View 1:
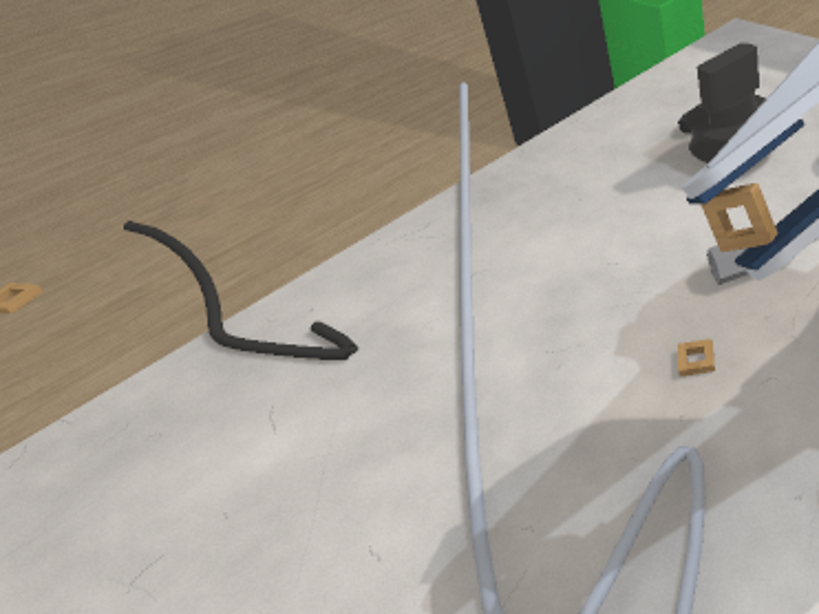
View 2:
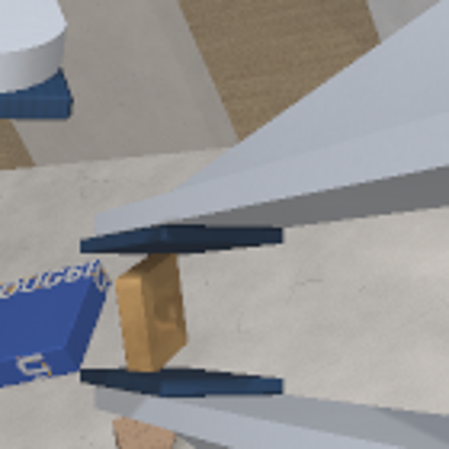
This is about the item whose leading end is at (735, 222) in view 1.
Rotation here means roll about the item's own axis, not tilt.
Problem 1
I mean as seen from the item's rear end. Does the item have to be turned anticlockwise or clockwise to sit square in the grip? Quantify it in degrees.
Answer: 18 deg clockwise
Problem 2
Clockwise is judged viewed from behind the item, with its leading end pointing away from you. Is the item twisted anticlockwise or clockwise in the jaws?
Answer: anticlockwise
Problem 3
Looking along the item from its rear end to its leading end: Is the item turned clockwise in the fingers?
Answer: no
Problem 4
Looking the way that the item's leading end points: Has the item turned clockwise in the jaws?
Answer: no
